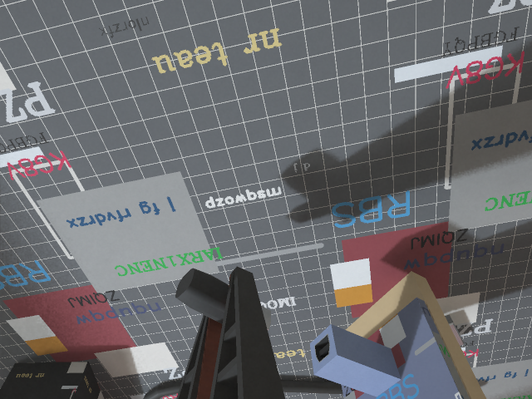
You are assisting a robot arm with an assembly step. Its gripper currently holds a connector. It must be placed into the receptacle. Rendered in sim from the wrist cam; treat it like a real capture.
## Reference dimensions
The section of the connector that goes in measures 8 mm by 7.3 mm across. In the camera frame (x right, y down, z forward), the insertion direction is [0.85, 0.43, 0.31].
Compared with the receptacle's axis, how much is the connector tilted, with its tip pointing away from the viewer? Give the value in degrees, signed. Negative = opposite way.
5
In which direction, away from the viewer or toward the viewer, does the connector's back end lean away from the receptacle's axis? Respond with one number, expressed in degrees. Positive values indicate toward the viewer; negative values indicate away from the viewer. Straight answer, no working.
5
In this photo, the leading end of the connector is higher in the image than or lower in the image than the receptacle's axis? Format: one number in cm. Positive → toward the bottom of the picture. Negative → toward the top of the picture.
-0.1
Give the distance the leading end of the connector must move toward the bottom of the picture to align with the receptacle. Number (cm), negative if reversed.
0.1
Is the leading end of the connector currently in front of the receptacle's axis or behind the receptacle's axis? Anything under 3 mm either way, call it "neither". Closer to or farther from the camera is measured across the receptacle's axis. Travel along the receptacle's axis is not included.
neither
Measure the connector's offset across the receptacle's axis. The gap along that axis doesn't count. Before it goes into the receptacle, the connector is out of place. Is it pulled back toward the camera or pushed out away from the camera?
Pulled back
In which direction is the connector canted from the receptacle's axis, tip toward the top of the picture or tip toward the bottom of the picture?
Down
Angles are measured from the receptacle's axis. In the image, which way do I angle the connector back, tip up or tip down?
Tip up
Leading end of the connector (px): (264, 324)
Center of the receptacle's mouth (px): (322, 349)
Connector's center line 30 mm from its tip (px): (194, 287)
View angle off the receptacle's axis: 56°
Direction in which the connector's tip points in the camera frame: [0.77, 0.52, 0.36]
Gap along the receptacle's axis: 2.7 cm
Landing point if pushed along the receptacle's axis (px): (324, 348)
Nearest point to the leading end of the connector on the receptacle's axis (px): (262, 326)
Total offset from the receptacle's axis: 0.1 cm
